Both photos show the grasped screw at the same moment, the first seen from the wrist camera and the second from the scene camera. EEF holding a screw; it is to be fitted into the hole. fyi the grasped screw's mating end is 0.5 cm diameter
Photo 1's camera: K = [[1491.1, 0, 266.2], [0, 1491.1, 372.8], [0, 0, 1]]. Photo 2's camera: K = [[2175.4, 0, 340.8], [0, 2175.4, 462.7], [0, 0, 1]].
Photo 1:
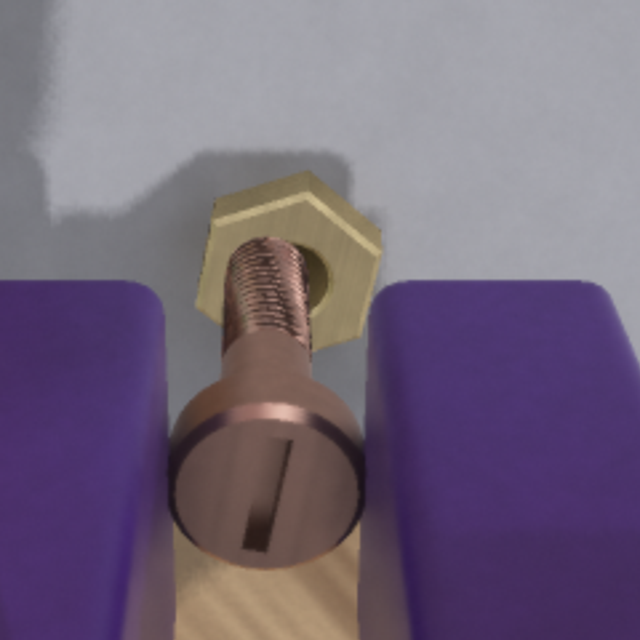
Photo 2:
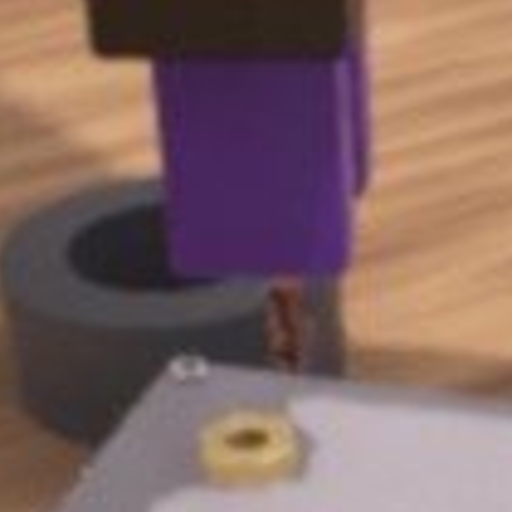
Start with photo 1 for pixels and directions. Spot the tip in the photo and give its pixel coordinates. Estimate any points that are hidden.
(266, 271)
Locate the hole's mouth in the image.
(287, 282)
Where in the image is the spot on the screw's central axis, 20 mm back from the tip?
(266, 458)
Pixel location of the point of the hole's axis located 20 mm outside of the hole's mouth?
(282, 443)
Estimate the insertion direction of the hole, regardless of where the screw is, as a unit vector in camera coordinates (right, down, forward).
[0.03, -0.51, 0.86]
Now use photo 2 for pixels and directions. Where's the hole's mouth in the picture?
(246, 436)
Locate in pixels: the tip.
(291, 359)
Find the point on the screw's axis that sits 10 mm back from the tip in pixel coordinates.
(286, 289)
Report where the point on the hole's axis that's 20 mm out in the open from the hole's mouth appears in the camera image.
(235, 297)
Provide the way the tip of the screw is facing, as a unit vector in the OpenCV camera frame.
[0.05, 0.83, 0.55]
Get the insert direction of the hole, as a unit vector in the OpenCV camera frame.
[0.04, 0.85, 0.53]
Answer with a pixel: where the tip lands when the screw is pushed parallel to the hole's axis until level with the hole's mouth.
(296, 433)
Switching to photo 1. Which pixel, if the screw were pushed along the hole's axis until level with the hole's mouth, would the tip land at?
(271, 198)
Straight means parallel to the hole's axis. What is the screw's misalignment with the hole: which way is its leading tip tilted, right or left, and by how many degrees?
Left, 2 degrees
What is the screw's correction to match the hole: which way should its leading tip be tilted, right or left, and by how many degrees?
Right, 2 degrees
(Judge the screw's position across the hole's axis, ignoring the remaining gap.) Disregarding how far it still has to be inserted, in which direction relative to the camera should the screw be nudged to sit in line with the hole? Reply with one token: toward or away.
away
